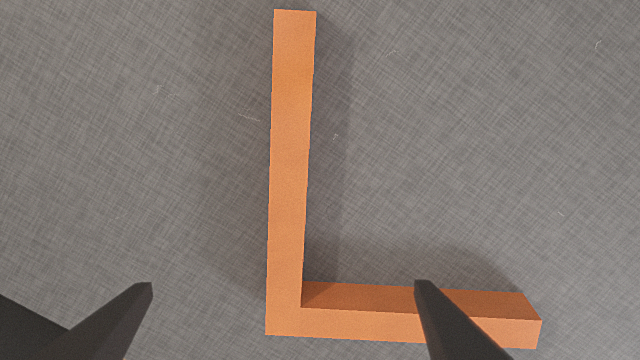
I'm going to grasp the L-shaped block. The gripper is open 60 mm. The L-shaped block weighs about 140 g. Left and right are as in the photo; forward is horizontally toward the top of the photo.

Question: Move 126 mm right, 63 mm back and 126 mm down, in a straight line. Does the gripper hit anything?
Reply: No.

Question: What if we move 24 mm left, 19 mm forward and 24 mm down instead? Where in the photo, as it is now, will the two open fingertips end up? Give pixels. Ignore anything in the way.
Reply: [83, 178] and [310, 175]

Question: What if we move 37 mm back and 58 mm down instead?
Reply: [214, 292] and [380, 291]

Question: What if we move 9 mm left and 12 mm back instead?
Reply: [119, 333] and [371, 331]

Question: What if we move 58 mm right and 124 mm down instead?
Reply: [364, 147] and [494, 146]

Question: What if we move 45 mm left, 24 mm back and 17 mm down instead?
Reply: [19, 330] and [234, 328]
